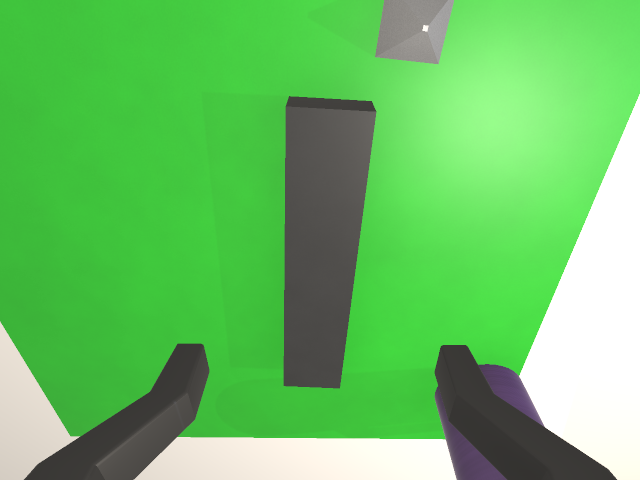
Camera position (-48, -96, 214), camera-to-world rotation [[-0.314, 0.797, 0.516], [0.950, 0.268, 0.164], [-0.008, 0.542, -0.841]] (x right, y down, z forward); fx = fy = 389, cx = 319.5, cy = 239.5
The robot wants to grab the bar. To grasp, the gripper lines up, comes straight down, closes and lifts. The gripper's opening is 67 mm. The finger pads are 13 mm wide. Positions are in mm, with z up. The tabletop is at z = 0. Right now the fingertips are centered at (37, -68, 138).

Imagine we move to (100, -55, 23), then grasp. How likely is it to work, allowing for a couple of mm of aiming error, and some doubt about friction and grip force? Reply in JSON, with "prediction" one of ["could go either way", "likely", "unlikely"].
{"prediction": "could go either way"}
